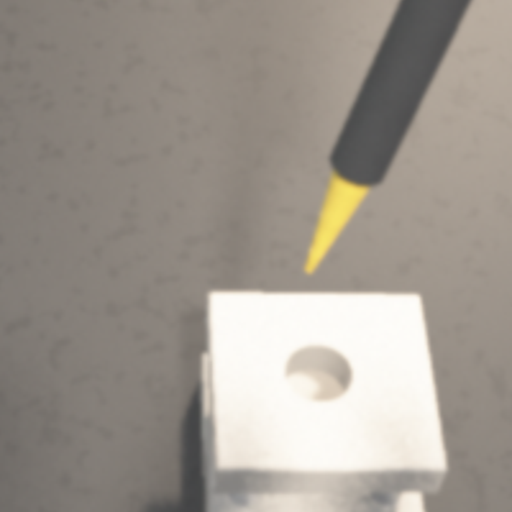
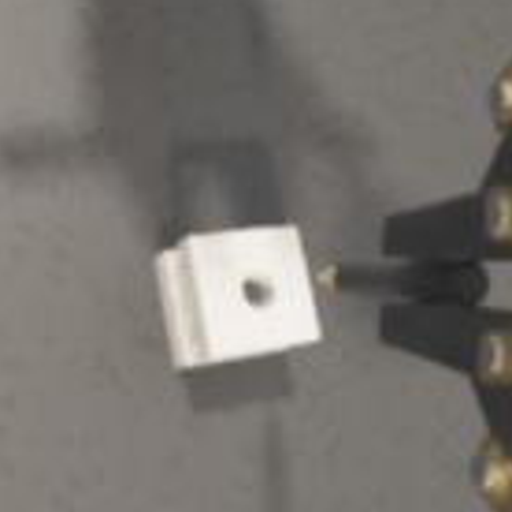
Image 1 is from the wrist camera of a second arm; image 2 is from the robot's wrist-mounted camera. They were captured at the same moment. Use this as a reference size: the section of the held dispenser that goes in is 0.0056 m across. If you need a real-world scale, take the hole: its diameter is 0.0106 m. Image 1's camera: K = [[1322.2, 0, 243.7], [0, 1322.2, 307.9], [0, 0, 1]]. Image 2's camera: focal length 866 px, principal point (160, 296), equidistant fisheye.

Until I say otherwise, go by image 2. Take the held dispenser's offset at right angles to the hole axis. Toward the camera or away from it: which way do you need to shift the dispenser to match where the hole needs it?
Toward
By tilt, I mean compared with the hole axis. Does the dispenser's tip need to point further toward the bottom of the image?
Yes
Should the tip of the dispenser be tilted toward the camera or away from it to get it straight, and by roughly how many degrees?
Toward the camera, 17°
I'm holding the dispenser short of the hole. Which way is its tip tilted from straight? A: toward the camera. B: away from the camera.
B
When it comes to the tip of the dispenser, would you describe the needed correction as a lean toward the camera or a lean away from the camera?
Toward
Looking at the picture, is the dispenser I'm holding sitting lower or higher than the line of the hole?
lower
